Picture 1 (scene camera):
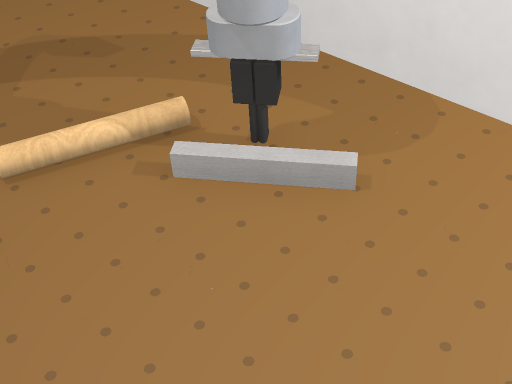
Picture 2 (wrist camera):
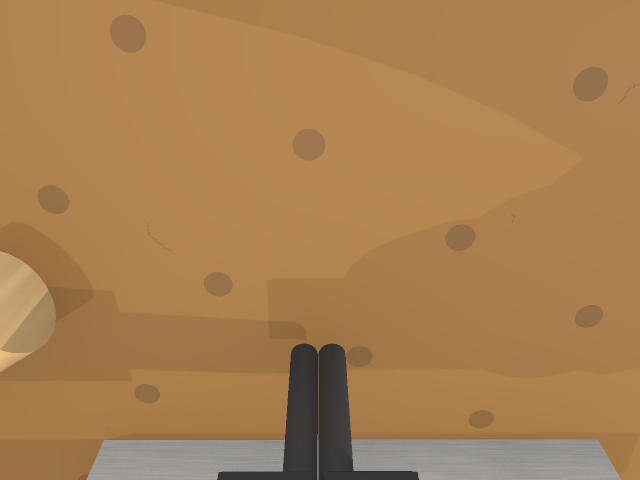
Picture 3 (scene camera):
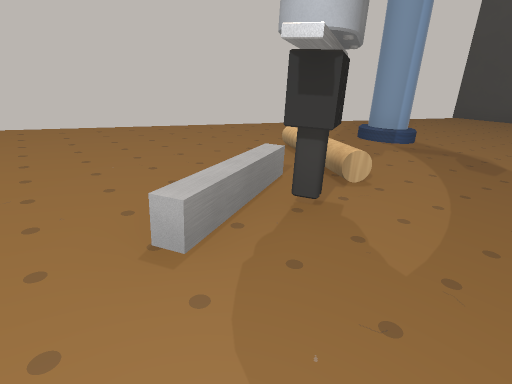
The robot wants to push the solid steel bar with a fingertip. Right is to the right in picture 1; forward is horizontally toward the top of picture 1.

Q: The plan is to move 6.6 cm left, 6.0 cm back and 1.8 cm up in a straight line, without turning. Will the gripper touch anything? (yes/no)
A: yes
